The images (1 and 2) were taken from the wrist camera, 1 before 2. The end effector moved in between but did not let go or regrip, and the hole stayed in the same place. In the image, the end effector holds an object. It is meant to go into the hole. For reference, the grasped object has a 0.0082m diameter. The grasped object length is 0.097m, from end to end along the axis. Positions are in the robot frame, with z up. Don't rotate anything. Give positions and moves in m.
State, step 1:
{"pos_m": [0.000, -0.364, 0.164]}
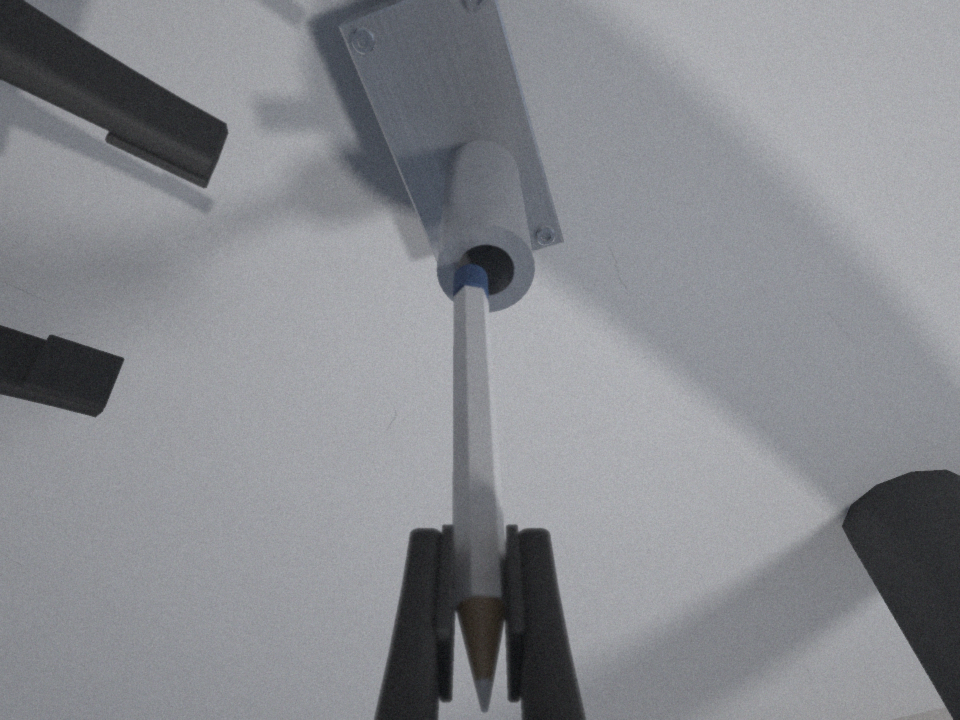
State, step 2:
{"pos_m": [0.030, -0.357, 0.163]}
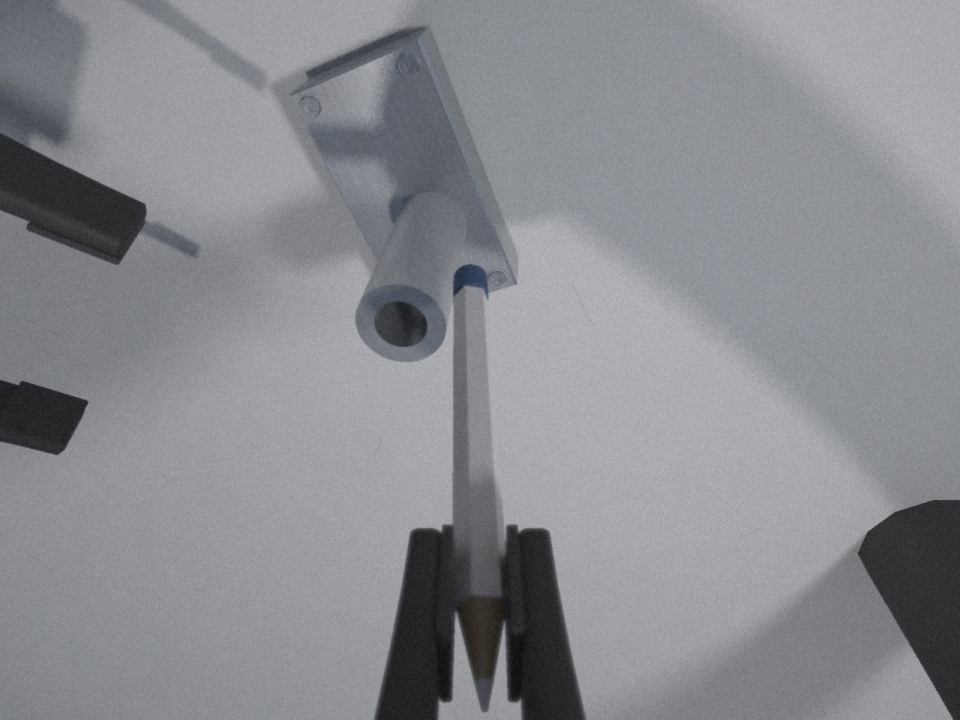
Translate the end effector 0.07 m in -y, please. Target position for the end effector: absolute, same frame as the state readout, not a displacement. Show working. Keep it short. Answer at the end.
Now at [0.030, -0.357, 0.163]
Move by [0.000, -0.070, 0.000]
x: 0.030 + 0.000 = 0.030
y: -0.357 - 0.070 = -0.427
z: 0.163 + 0.000 = 0.163
Answer: [0.030, -0.427, 0.163]
